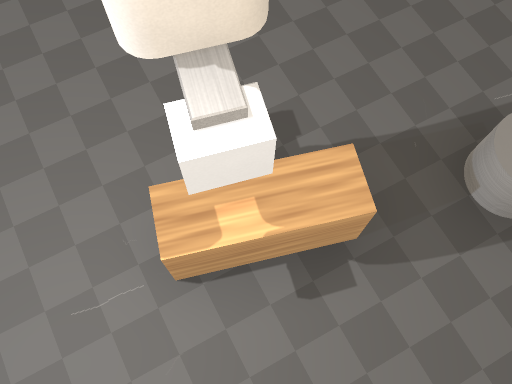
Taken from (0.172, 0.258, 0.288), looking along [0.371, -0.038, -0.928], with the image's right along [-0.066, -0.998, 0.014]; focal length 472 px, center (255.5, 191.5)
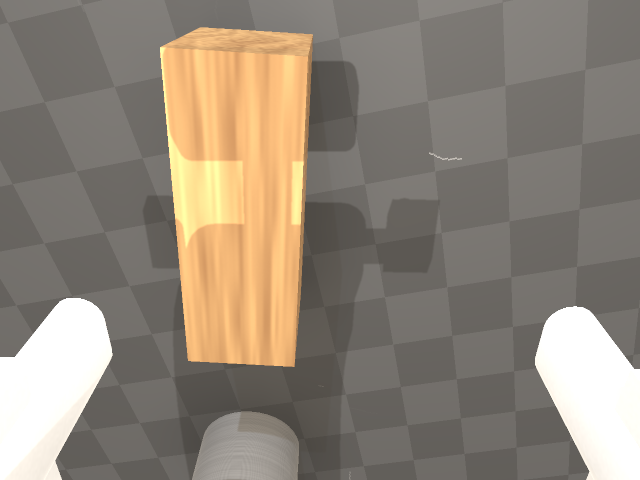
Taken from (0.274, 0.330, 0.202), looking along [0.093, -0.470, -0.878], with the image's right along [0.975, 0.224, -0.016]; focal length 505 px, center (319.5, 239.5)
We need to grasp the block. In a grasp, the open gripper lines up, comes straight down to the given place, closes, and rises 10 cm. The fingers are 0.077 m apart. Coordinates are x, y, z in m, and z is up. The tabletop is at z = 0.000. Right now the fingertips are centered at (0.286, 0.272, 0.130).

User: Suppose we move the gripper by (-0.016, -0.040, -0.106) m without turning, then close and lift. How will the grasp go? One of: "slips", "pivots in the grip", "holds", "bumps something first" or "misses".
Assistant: holds

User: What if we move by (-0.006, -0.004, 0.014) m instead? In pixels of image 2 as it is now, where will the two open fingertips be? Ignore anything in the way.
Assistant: (35, 398) and (519, 407)

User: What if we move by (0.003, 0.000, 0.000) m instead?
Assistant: (126, 334) and (552, 341)
